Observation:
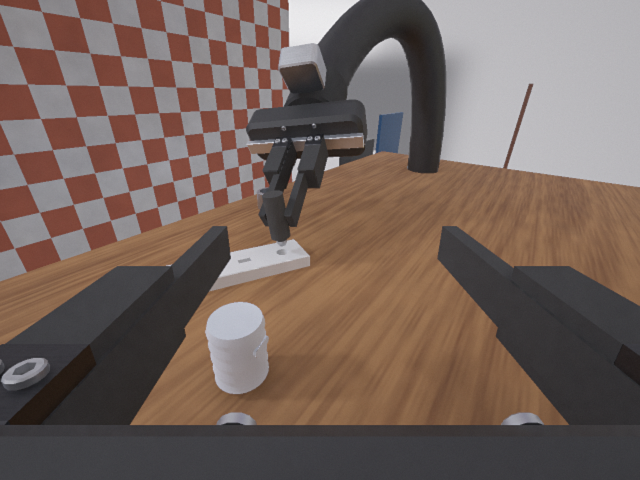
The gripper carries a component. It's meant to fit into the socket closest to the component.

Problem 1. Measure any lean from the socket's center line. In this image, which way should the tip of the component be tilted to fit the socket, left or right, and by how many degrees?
Left, 8.1 degrees
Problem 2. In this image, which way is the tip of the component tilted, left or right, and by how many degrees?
Right, 8.1 degrees
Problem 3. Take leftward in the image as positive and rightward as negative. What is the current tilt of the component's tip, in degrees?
-8.1°
